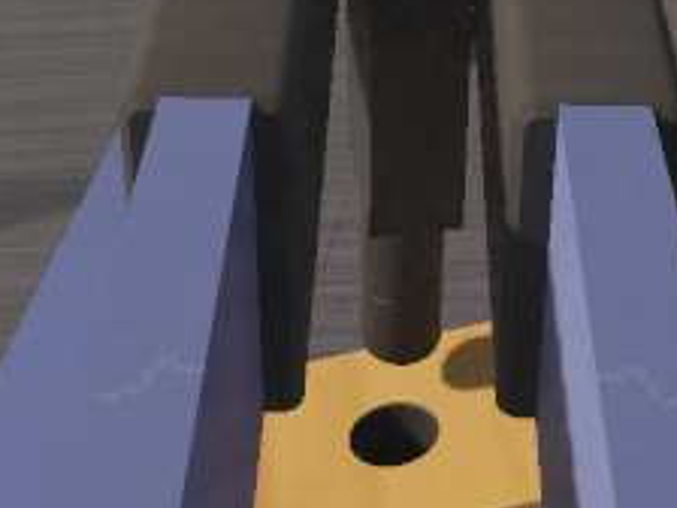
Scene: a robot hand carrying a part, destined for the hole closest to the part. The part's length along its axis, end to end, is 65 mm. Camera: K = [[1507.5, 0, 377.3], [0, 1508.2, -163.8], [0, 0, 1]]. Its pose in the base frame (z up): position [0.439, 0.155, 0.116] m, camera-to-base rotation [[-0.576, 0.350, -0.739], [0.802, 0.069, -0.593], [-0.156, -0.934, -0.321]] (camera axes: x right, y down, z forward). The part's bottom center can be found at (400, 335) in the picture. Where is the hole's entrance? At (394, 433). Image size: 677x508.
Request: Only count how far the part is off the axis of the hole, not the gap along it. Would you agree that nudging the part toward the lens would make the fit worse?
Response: No
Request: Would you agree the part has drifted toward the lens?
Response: No
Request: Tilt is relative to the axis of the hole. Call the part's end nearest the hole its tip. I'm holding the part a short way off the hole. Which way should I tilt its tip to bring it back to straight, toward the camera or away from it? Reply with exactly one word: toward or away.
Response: toward
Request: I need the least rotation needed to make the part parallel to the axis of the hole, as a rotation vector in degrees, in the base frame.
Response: [12, -2, 0]
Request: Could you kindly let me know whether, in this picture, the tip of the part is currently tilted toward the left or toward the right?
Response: The tip is tilted toward the left.
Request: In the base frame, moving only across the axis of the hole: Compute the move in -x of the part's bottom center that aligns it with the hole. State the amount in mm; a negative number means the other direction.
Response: -5.2
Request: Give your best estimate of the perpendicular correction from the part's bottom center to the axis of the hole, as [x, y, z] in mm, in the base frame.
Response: [5.2, 2.3, 0.0]
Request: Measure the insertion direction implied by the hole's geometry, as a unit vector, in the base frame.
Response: [0.00, 0.00, -1.00]
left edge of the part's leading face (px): (360, 339)
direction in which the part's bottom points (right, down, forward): [0.00, 0.89, 0.46]
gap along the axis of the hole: 4.1 mm
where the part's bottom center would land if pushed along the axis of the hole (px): (408, 380)
